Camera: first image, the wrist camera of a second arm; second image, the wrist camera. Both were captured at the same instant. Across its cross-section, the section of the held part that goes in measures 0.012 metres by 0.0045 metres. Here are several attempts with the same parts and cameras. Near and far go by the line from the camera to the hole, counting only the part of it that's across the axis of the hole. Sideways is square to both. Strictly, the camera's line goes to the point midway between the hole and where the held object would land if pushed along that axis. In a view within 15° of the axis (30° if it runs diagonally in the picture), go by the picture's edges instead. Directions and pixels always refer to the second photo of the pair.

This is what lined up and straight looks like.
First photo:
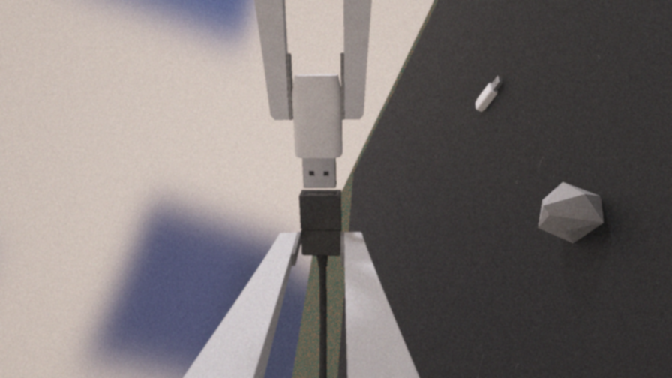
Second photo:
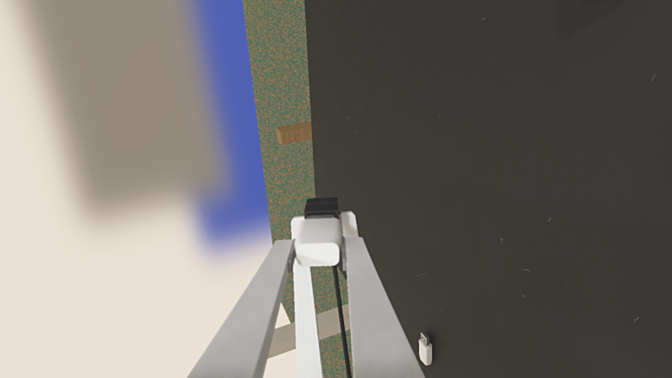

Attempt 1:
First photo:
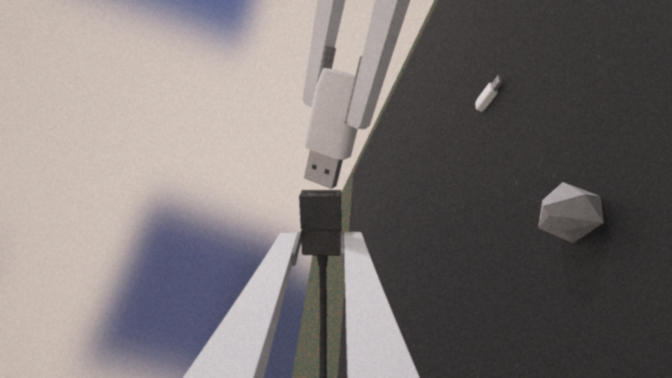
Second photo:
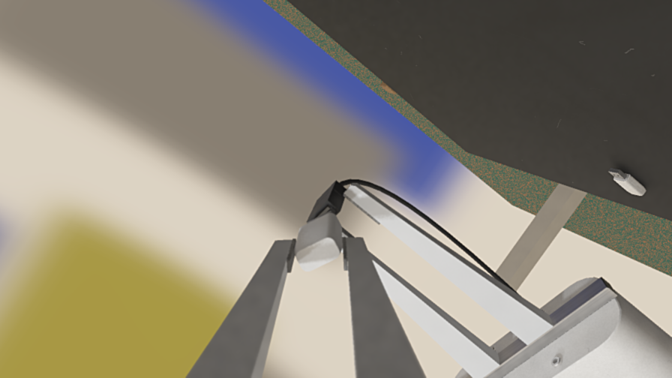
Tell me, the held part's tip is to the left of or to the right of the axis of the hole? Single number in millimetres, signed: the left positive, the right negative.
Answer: 0

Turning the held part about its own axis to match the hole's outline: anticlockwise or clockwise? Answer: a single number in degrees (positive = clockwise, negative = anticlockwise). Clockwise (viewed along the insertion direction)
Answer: -21

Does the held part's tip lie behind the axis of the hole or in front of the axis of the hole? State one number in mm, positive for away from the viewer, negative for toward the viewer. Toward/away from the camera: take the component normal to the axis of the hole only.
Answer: 0

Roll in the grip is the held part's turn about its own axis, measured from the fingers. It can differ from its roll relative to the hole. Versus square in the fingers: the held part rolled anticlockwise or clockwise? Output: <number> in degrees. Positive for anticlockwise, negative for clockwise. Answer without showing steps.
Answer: +25
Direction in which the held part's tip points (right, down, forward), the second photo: [0.00, -0.22, 0.98]
